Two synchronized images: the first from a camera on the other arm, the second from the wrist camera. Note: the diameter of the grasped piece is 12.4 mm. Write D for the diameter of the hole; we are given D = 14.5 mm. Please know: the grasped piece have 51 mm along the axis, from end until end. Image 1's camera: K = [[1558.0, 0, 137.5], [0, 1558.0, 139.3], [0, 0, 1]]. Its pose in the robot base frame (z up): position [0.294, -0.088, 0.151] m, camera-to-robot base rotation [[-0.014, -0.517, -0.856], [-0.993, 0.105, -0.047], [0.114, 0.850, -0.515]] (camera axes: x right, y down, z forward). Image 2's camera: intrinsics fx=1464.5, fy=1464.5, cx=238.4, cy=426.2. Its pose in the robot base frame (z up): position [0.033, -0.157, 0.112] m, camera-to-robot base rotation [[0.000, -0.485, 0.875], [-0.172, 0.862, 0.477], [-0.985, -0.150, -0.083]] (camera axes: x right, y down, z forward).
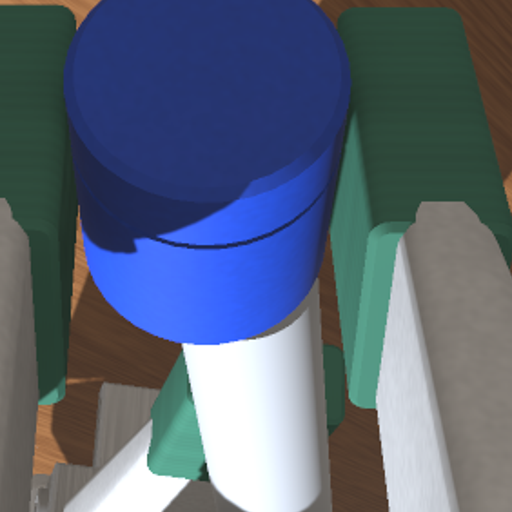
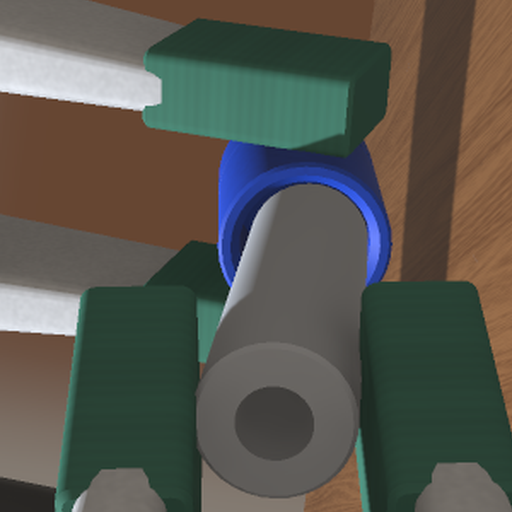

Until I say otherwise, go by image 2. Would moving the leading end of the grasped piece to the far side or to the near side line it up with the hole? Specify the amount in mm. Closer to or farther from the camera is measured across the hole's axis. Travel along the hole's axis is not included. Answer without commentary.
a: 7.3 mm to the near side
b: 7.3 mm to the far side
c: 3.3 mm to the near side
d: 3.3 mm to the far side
d

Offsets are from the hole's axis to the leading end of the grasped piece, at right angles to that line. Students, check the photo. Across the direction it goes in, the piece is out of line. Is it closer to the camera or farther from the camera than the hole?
Closer

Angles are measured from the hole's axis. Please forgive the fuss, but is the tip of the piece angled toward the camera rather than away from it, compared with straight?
No

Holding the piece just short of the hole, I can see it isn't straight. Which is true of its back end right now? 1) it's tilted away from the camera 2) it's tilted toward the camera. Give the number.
2

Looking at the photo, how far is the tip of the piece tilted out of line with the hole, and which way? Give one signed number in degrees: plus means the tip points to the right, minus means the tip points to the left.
5.0°

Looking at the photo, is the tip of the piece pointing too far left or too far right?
It's pointing too far right.
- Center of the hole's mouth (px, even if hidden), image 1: [204, 235]
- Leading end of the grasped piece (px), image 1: [243, 275]
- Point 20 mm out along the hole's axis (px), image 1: [202, 336]
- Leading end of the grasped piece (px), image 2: [309, 241]
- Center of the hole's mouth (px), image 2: [305, 247]
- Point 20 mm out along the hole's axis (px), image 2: [315, 321]
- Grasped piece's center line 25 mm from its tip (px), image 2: [295, 315]
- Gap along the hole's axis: 7.0 mm
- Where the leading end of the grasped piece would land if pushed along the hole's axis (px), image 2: [305, 218]
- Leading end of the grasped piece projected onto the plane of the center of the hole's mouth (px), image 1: [246, 237]

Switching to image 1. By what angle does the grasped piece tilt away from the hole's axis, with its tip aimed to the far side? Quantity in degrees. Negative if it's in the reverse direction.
5.9

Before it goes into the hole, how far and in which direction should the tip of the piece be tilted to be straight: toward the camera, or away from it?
5.9° toward the camera
